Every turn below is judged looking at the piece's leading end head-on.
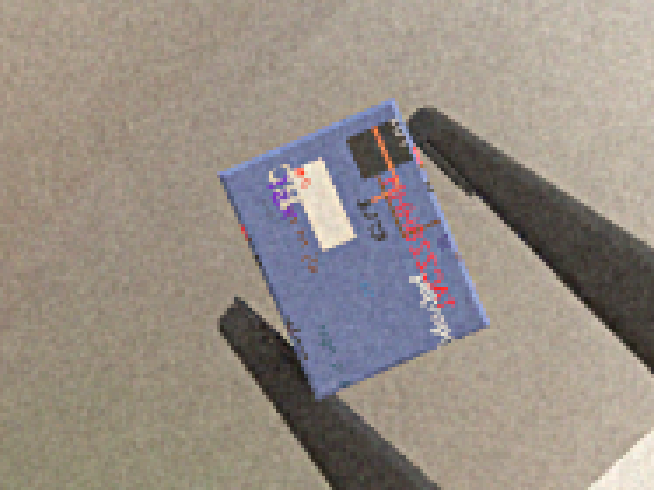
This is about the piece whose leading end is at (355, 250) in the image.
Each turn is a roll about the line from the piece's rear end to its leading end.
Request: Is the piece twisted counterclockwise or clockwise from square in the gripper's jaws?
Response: Clockwise
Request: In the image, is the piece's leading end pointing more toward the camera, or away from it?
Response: Toward
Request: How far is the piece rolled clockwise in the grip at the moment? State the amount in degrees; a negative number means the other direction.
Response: 23
